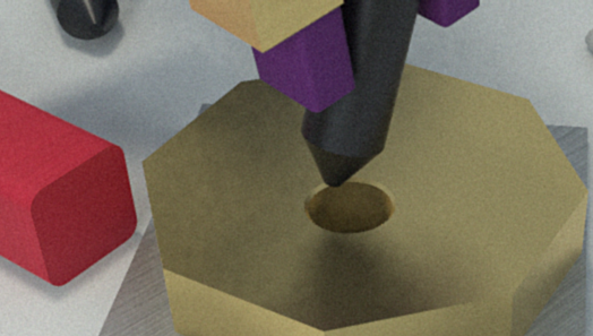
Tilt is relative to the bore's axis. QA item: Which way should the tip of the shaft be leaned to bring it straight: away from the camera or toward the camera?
The tip should be leaned 11° away from the camera.

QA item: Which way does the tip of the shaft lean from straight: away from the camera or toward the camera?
The tip leans 11° toward the camera.

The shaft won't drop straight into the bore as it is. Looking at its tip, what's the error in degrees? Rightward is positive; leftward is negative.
-15°

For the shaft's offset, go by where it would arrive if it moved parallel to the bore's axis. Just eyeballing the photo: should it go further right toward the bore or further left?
It should go further right.

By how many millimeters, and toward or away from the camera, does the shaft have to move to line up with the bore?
1.9 mm away from the camera.
